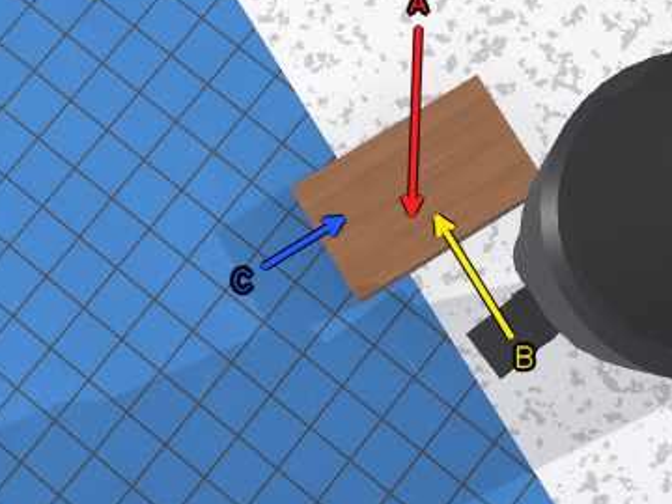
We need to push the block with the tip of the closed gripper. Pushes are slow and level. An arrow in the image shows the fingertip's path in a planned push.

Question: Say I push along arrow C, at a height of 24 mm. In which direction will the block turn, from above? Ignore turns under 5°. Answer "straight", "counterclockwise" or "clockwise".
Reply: straight
